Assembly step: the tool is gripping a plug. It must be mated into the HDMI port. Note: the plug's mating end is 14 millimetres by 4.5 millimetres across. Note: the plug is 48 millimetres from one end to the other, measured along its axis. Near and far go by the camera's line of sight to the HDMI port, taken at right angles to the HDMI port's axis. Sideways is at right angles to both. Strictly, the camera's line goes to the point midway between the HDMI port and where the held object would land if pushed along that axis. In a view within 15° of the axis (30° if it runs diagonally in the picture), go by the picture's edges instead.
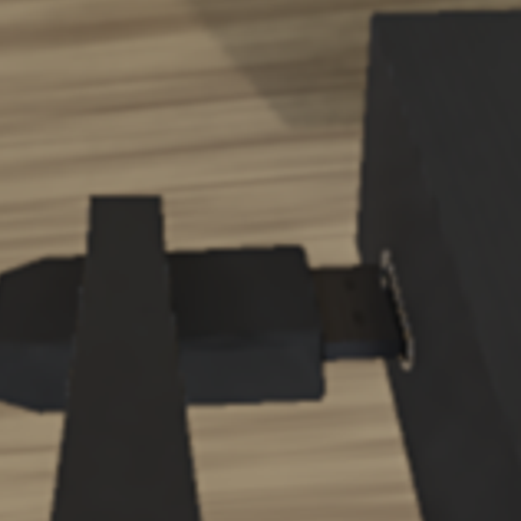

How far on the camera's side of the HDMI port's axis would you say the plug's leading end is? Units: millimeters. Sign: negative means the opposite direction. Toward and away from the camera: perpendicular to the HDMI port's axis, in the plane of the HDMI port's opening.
3

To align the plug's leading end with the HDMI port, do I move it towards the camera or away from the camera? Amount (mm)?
3 mm away

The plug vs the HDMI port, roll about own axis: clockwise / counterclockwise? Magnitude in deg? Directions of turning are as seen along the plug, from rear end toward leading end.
8° counterclockwise

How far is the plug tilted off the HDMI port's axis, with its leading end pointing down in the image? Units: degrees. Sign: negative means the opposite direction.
-1

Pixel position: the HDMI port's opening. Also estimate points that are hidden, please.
(396, 313)

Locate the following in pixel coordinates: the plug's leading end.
(389, 315)

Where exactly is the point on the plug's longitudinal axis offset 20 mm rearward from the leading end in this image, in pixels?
(223, 323)

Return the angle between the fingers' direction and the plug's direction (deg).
91

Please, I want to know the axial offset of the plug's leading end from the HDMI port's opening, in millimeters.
1

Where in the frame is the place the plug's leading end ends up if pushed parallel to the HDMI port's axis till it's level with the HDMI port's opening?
(401, 315)
